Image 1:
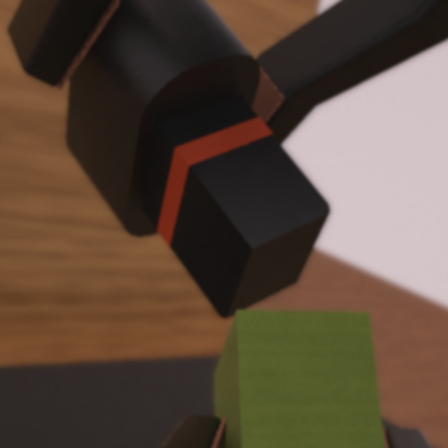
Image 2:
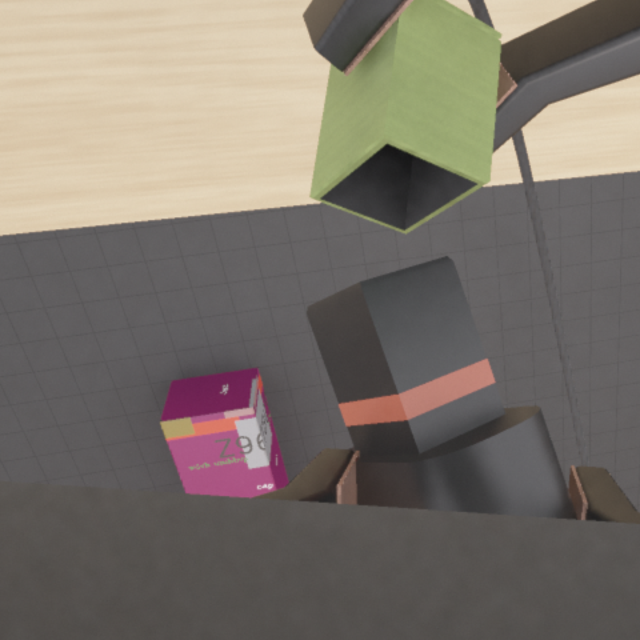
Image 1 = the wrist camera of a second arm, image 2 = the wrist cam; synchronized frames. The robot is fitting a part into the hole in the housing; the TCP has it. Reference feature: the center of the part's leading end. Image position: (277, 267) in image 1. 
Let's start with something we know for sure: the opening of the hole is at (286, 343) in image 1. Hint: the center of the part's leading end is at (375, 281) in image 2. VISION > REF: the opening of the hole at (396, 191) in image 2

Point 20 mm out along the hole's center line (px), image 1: (279, 233)
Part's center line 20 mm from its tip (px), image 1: (212, 182)
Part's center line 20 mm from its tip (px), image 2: (414, 395)
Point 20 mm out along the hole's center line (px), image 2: (383, 301)
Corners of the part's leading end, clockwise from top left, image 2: (307, 306), (359, 281), (447, 255), (387, 282)
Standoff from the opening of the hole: 15.4 mm
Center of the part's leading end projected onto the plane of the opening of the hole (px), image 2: (385, 199)
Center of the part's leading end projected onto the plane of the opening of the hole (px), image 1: (282, 352)
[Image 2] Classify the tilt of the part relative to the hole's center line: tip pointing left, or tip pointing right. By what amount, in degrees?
Left, 26°
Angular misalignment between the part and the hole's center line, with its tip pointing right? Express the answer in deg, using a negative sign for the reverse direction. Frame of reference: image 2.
-26
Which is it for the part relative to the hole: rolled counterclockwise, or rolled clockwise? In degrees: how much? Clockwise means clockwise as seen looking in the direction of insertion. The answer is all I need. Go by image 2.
Counterclockwise, 5°
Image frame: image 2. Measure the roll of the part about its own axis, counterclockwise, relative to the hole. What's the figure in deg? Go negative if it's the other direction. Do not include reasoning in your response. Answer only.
5
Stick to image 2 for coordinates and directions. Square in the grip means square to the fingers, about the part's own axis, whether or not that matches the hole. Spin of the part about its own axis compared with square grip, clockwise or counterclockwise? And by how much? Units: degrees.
Clockwise, 34°
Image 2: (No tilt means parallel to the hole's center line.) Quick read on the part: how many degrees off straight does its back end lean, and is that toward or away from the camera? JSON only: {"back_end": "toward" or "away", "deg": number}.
{"back_end": "away", "deg": 19}
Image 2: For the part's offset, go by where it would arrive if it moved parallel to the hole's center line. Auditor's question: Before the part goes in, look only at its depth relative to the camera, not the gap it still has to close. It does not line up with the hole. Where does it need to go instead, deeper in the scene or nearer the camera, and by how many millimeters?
Nearer the camera, 3.3 mm
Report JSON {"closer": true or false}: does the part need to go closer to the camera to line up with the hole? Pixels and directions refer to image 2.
{"closer": true}
